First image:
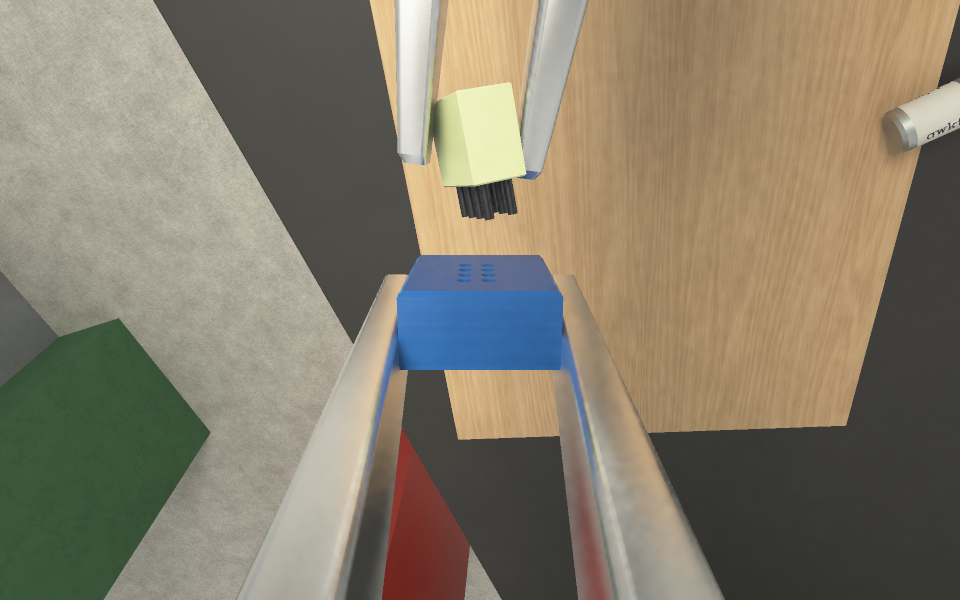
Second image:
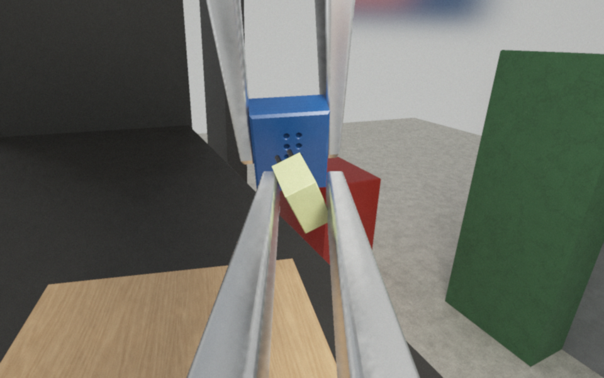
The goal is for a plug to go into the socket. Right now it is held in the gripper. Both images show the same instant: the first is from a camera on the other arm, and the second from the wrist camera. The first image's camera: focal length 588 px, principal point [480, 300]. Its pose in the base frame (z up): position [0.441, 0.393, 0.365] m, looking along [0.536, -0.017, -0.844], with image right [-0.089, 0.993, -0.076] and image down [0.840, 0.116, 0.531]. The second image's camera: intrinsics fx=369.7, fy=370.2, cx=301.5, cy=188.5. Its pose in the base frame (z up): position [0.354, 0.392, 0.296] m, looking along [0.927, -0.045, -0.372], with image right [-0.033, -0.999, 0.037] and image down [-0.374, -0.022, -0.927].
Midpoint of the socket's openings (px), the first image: [476, 272]
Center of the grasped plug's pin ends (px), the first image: [488, 215]
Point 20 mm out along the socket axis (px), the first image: [476, 179]
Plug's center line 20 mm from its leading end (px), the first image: [470, 118]
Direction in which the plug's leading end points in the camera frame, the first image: [0.19, 0.95, 0.24]
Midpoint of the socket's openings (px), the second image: [292, 151]
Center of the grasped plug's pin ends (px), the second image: [289, 168]
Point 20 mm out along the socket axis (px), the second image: [298, 180]
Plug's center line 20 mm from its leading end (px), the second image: [306, 200]
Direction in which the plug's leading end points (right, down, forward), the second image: [-0.31, -0.62, 0.72]
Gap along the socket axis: 12.6 mm
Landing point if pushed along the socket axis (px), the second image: [286, 150]
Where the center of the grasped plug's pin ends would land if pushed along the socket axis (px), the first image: [488, 273]
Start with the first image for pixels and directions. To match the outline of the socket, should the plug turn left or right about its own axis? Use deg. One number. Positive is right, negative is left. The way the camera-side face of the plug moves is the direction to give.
-19.8
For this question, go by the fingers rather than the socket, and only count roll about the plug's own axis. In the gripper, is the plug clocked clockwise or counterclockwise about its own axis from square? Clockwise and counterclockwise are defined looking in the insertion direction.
Counterclockwise
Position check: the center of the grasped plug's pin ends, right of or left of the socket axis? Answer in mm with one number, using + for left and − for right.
-2.5
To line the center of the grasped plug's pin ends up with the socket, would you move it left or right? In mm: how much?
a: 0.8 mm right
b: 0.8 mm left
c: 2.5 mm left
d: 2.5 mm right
c
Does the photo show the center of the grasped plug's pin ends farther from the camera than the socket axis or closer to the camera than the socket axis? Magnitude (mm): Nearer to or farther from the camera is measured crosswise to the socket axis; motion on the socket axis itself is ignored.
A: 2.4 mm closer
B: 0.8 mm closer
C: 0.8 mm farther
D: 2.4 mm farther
B
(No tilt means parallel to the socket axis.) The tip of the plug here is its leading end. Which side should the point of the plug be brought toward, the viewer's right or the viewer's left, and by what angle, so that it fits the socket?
The viewer's left, 10.7°
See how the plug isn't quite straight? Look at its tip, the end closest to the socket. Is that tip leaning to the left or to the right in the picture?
Right
